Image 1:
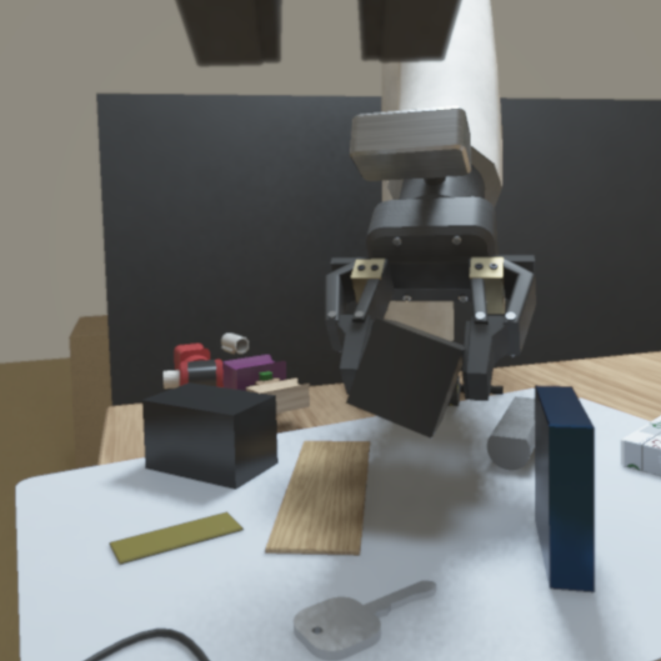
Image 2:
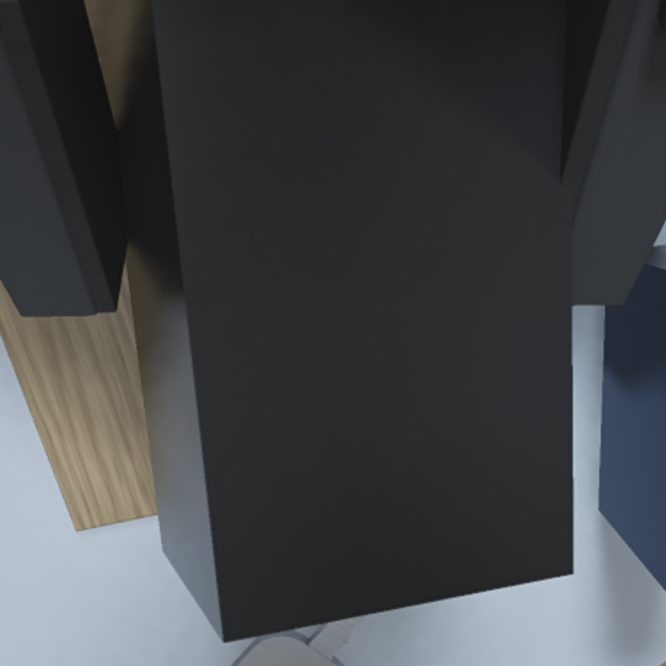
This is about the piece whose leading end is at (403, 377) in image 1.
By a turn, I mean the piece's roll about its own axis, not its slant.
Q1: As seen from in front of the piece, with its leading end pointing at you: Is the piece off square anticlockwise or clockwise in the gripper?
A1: clockwise
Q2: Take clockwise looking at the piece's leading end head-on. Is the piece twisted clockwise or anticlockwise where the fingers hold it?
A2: clockwise
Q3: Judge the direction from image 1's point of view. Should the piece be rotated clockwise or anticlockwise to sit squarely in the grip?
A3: anticlockwise
